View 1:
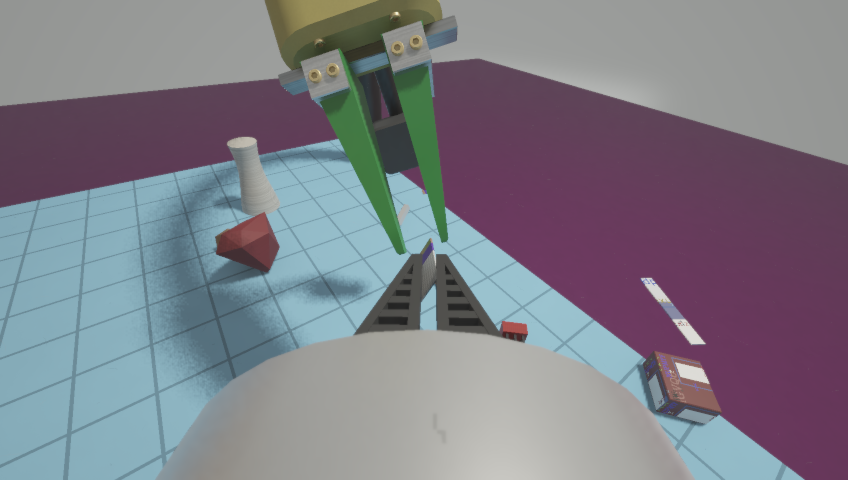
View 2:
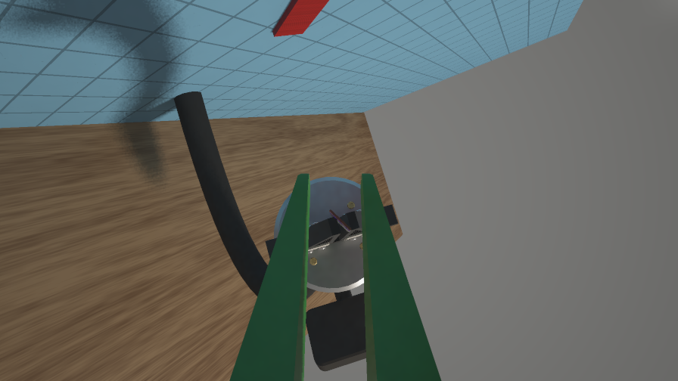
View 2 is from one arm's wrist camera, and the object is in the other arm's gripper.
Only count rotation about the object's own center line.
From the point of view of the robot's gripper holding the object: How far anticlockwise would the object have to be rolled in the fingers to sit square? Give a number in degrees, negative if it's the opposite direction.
30
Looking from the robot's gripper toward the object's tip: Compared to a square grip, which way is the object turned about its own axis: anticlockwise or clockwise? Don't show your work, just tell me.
Clockwise
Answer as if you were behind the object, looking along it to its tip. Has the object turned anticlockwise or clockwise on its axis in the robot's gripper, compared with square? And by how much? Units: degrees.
30° clockwise
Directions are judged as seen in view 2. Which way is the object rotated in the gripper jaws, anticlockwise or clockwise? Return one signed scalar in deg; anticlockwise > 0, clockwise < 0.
30
